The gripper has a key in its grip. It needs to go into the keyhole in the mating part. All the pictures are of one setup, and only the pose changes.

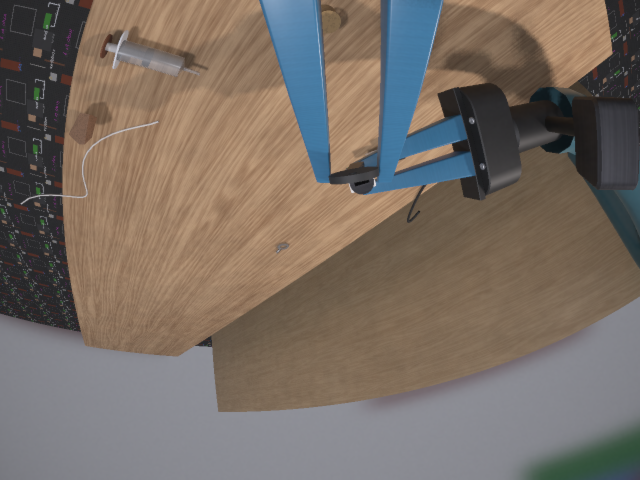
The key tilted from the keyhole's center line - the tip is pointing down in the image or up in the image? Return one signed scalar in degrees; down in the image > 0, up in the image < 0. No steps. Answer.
-2
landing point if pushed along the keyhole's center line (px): [358, 163]

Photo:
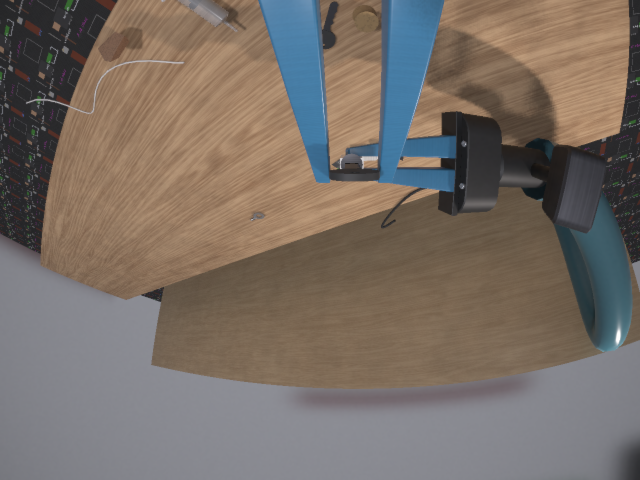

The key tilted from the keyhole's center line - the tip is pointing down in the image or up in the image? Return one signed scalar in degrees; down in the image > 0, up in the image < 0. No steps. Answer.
0
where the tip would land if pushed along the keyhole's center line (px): [351, 162]

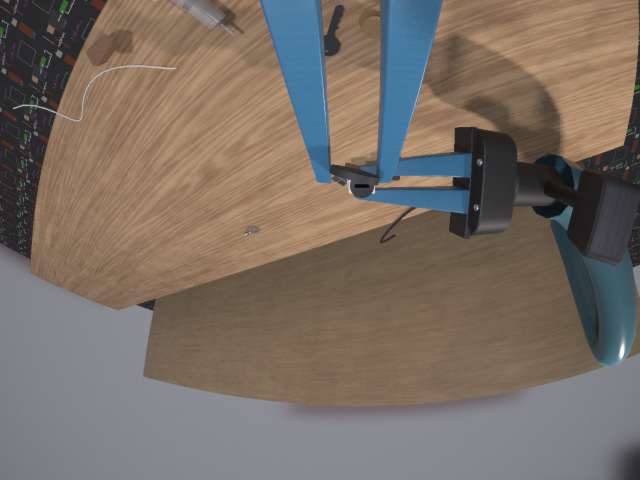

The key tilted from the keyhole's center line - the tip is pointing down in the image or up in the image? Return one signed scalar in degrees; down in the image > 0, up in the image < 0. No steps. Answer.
-2
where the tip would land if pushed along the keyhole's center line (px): [352, 165]

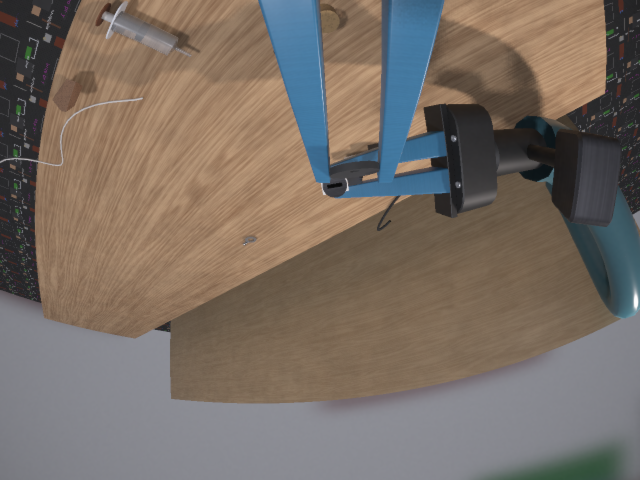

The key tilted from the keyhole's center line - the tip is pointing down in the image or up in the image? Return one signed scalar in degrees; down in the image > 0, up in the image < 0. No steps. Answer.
+15
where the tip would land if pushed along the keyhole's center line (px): [355, 182]

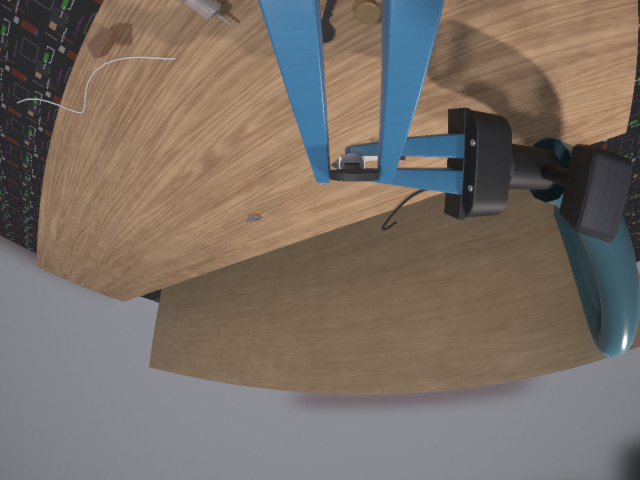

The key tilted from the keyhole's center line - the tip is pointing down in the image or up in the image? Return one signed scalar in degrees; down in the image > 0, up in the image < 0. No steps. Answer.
0
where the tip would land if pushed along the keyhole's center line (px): [352, 164]

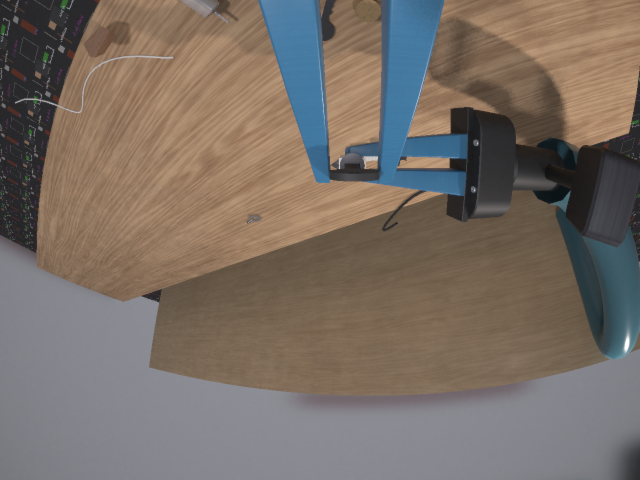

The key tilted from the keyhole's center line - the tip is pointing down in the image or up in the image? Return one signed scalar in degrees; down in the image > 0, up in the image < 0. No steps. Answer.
0
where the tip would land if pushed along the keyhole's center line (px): [352, 165]

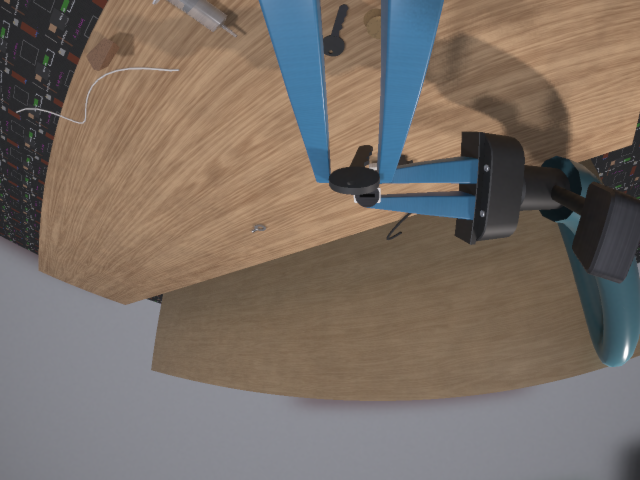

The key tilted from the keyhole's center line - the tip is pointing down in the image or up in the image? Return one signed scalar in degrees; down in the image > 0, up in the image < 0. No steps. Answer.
-18
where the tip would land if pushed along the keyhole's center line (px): [367, 146]

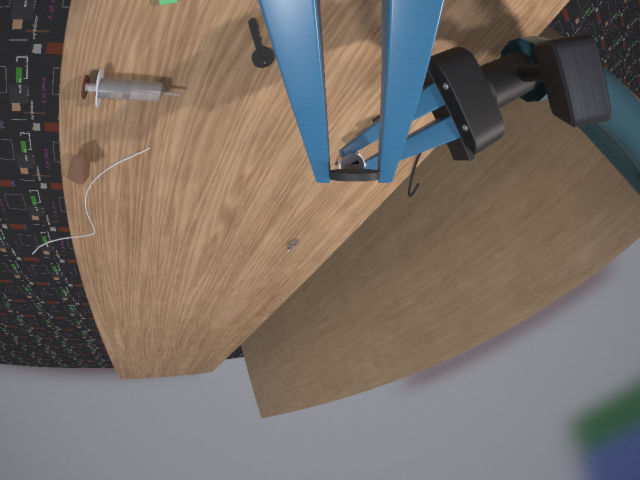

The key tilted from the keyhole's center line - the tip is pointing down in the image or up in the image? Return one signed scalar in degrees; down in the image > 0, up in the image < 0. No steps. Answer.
+2
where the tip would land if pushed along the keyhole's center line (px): [351, 163]
